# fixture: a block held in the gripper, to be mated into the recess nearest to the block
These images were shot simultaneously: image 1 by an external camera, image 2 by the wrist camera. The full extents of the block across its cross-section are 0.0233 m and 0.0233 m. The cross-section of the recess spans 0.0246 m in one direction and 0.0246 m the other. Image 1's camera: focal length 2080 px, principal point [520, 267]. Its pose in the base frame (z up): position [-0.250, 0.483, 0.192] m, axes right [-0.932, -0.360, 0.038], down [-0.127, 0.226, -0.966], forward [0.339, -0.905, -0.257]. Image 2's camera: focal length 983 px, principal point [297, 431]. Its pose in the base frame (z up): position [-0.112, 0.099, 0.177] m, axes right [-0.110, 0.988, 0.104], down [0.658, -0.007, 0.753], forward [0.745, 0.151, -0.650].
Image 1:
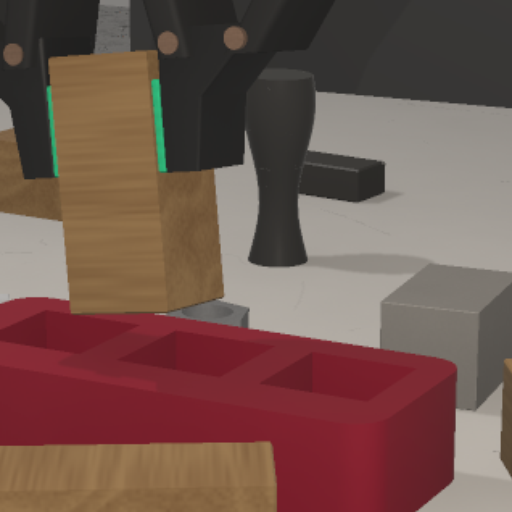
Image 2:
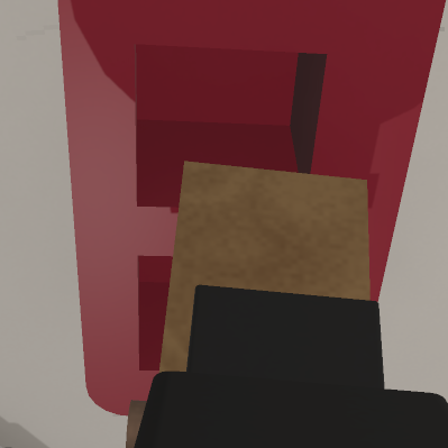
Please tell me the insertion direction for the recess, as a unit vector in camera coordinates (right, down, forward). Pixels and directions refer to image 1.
[-0.04, 0.97, 0.26]
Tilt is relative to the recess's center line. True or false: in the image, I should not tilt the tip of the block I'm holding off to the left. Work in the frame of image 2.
False
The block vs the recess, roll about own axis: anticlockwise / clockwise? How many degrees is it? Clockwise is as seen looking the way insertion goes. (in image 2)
0 deg
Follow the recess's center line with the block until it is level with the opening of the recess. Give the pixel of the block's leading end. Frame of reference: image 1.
[149, 354]
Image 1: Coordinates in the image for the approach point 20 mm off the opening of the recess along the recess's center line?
[196, 262]
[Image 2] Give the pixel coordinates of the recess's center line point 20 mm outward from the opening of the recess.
[236, 224]
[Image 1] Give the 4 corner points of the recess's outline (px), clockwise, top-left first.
[116, 360], [175, 330], [275, 346], [219, 377]
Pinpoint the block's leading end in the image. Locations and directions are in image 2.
[268, 232]
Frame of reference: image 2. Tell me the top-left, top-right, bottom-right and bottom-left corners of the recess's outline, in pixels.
[134, 44], [327, 54], [305, 210], [136, 206]
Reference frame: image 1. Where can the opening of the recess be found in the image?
[196, 353]
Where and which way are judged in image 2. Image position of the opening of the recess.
[226, 134]
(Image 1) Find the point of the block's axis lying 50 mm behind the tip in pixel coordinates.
[128, 68]
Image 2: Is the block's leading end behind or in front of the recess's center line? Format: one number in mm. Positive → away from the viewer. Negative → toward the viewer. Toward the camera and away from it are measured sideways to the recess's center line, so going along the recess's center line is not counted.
9.2
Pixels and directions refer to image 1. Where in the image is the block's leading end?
[148, 306]
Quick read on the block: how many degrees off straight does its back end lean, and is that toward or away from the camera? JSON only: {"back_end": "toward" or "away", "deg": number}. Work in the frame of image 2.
{"back_end": "away", "deg": 8}
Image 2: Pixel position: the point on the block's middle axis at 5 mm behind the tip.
[266, 259]
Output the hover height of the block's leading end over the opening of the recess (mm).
10.5 mm
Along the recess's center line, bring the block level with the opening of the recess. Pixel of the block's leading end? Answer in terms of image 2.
[262, 187]
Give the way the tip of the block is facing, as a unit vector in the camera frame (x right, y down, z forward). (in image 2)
[0.02, -0.84, 0.54]
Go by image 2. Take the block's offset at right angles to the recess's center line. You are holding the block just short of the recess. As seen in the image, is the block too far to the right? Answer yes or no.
Yes
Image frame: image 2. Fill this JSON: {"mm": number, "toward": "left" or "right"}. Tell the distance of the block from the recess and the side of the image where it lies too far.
{"mm": 4.0, "toward": "right"}
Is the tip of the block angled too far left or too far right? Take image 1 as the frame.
Too far right
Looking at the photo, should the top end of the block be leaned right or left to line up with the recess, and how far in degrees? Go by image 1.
Right, 4°
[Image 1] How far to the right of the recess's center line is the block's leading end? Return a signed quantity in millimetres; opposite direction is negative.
-10.0
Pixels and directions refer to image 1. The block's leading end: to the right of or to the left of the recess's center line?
Left
